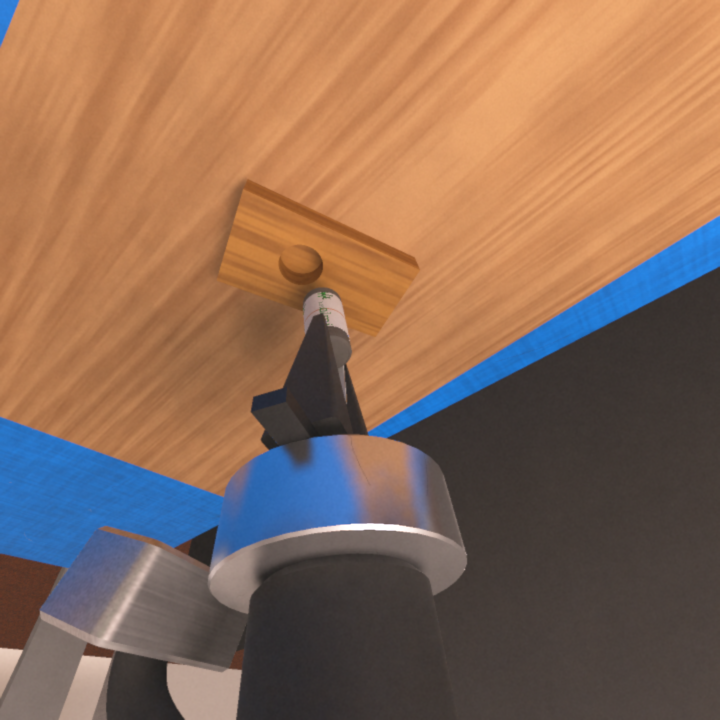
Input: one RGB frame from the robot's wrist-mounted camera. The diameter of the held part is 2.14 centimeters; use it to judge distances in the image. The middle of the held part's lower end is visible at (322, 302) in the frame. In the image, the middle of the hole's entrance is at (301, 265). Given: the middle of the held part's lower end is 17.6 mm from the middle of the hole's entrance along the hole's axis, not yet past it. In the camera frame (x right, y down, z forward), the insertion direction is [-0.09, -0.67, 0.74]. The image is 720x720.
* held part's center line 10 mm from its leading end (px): (323, 312)
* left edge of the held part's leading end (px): (306, 302)
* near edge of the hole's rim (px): (300, 244)
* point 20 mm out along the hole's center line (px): (299, 283)
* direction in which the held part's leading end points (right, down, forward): [-0.15, -0.65, 0.74]
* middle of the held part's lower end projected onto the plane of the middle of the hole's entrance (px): (321, 286)

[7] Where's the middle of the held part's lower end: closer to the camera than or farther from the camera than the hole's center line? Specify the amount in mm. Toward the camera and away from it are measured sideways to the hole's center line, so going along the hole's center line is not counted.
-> farther, 12.6 mm

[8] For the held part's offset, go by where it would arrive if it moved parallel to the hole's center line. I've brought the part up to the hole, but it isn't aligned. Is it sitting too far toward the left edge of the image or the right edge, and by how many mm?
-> The right edge, 12.1 mm
